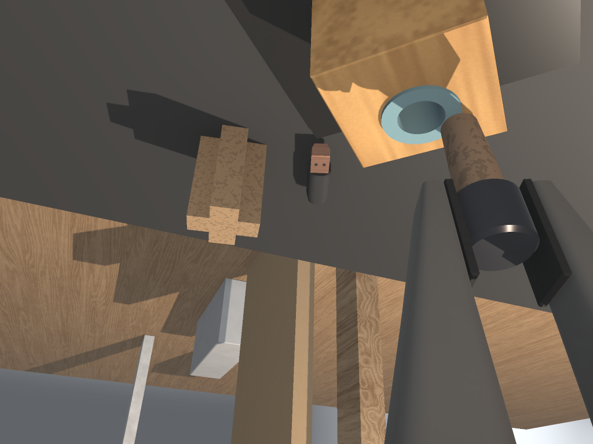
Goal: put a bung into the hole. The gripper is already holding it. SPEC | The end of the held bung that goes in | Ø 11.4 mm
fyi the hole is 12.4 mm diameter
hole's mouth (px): [421, 118]
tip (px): [459, 127]
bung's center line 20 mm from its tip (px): [477, 181]
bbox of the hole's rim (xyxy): [397, 100, 445, 134]
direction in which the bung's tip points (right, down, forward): [0.00, -0.77, 0.64]

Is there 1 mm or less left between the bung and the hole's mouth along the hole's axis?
yes

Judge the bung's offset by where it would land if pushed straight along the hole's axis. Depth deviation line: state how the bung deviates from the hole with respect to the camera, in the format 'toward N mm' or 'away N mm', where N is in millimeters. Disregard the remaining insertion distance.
away 5.7 mm

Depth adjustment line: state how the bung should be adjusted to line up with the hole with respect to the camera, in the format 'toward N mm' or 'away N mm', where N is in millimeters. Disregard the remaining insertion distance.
toward 5.7 mm

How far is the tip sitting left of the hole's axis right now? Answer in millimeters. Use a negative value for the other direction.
-9.1

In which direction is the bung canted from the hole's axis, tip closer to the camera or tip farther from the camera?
farther

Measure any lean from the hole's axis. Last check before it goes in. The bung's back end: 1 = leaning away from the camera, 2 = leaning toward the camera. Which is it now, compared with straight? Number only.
2
